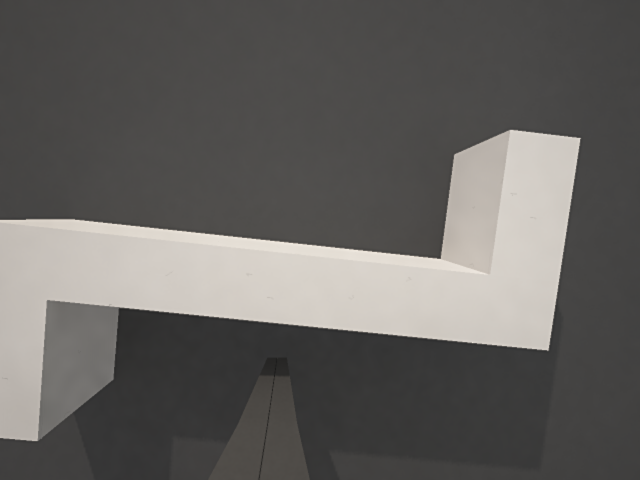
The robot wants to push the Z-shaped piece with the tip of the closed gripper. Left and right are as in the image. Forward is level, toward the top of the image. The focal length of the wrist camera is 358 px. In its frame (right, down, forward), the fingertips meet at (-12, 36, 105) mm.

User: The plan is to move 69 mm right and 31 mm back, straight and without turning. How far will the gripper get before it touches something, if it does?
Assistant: All the way
